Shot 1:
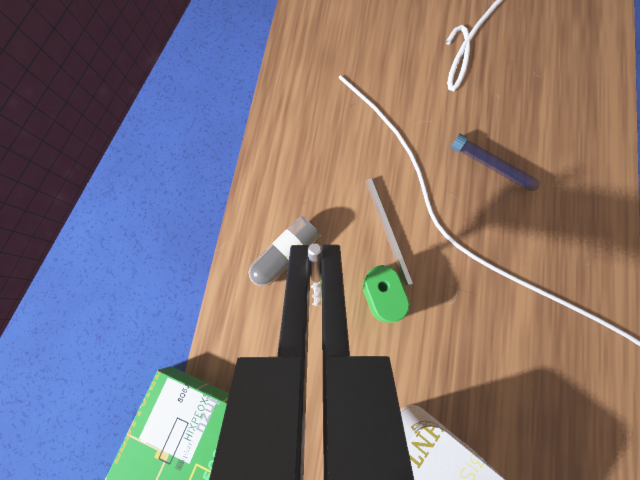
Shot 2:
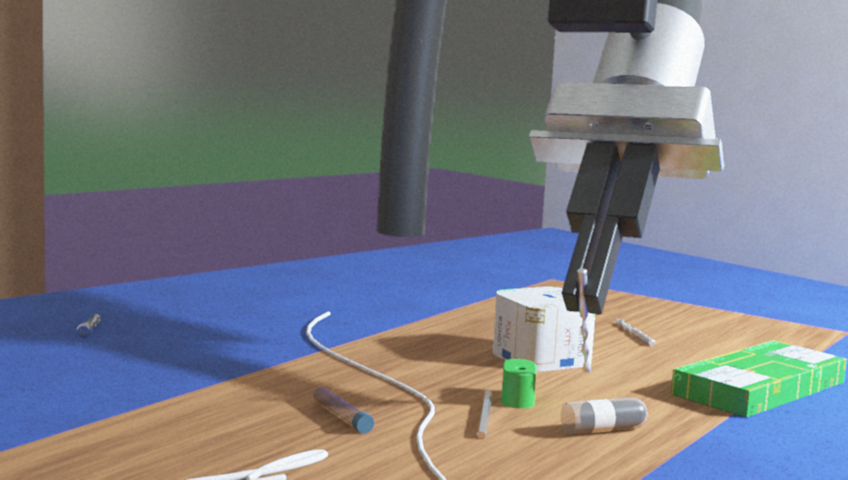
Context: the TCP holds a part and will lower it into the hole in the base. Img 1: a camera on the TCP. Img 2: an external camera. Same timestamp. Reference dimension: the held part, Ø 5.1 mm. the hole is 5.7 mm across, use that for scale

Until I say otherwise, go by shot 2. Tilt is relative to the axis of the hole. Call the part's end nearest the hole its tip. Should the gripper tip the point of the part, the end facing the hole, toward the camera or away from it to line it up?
Toward the camera
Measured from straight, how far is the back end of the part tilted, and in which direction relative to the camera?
15°, toward the camera
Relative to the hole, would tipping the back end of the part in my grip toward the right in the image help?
Yes
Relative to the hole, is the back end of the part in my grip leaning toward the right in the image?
No
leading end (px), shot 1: (317, 304)
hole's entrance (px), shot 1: (383, 286)
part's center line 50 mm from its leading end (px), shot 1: (315, 265)
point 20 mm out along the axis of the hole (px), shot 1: (389, 282)
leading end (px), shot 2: (586, 371)
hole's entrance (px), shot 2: (520, 368)
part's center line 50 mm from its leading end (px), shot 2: (582, 295)
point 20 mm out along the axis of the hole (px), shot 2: (522, 335)
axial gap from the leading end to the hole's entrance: 1.8 mm
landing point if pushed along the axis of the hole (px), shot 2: (586, 374)
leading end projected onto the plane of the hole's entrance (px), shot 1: (317, 304)
